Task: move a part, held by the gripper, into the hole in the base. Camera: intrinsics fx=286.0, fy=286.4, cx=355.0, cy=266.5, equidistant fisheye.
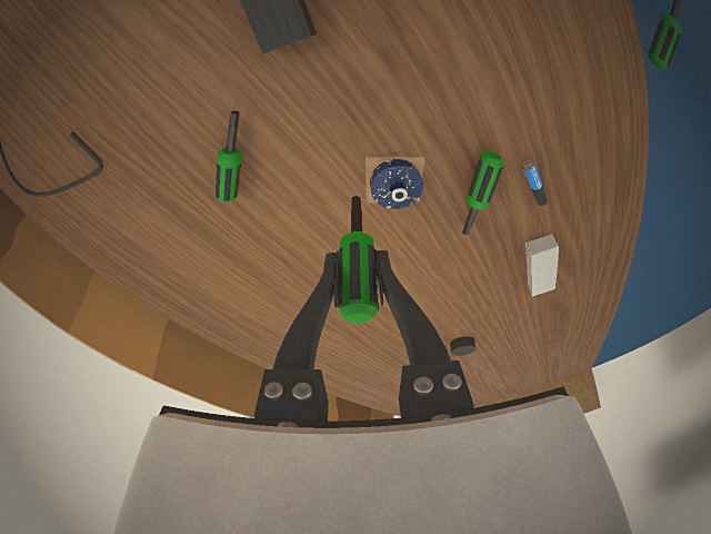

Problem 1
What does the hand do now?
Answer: Tilt the part's rear end 2° right and 6° towards the camera, pivoting on its tip. Shift the part 29 mm right and 20 mm away from the camera. Then push it straight in.
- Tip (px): (356, 198)
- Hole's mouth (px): (399, 195)
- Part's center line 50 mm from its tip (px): (357, 267)
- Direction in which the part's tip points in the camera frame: [-0.01, -0.83, 0.56]
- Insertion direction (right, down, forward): [-0.03, -0.77, 0.64]
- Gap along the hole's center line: 23 mm
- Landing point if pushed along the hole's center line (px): (354, 178)
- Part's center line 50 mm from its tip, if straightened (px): (359, 261)
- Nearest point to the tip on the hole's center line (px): (404, 216)
